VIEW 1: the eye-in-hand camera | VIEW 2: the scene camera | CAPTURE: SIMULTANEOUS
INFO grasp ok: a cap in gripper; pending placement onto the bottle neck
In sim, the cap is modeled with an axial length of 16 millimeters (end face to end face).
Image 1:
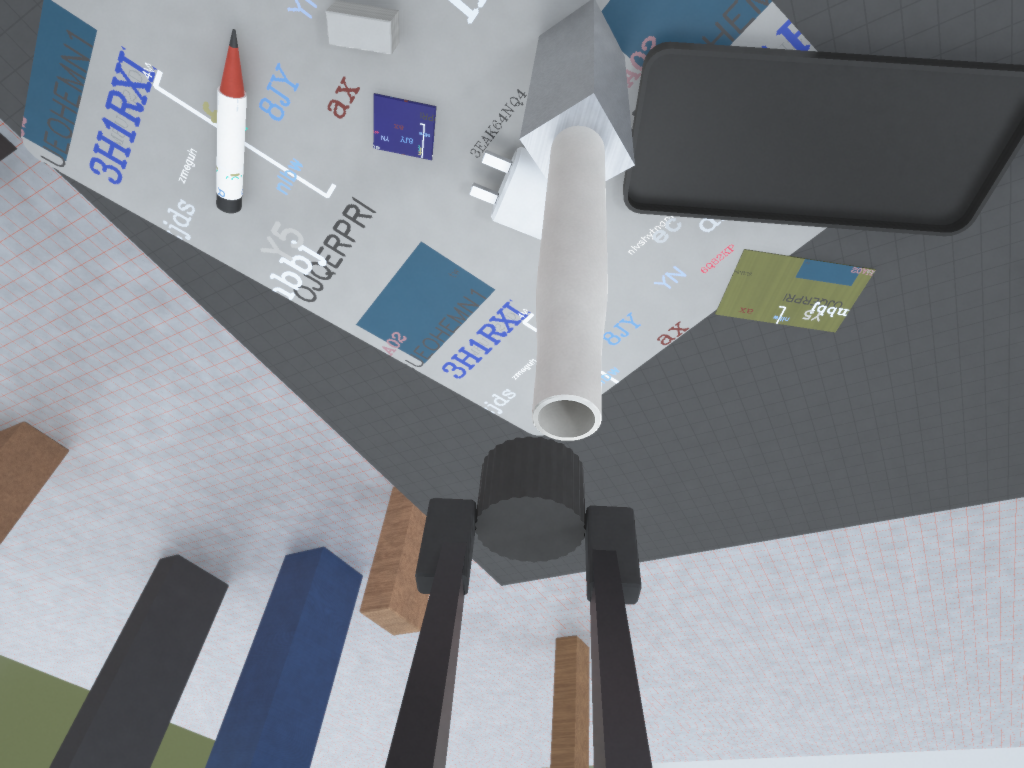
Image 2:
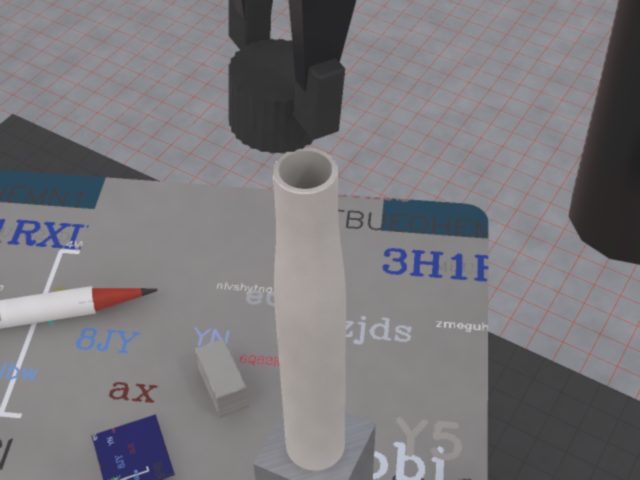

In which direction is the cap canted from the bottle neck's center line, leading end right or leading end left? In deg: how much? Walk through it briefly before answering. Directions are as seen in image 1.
Leading end at (532, 471)
10 mm back along its center line: (531, 507)
If it were straight, that would be at (529, 509)
The difference has a component of 1.6 px right
At about 4.72 px/mm, that's 1.6 / 4.72 = 0.3 mm
Its tail end leans asin(0.3 / 10) = 2° that way, so its leading end points left
Answer: 2 deg left
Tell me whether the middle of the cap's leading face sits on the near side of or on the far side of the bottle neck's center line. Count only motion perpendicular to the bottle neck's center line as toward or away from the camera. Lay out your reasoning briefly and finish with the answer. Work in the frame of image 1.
Image 1: leading end at (532, 471), bottle neck at (566, 419)
Image 2: leading end at (275, 121), bottle neck at (305, 169)
Let g be the gap along the axis, d the offset away from image 1's camera, and s the offset to the right in image 1
s ≈ -6.9 mm
In image 1 it looks 11.9 mm out along the axis: 0.76 g + 0.65 d + 0.02 s = 11.9
In image 2 it looks 11.9 mm out along the axis: 0.71 g - 0.34 d - 0.62 s = 11.9
Solving: g = 12.6 mm, d = 3.8 mm
Answer: Far side
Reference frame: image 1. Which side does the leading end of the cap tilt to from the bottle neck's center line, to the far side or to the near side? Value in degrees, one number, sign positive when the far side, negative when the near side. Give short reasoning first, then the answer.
If it were straight, the cap would be seen about 54° from end-on
It's seen about 50° from end-on
Its tail end leans 54 - 50 = 4° to the near side, so its leading end points to the far side
Answer: 4
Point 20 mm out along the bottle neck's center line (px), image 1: (563, 491)
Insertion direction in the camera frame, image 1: [0.08, -0.71, 0.70]
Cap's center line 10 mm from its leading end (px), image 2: (277, 89)
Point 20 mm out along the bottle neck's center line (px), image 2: (303, 108)
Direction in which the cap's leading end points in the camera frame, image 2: [-0.06, 0.66, 0.75]
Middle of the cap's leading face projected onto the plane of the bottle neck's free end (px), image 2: (278, 158)
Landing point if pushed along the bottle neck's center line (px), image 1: (536, 428)
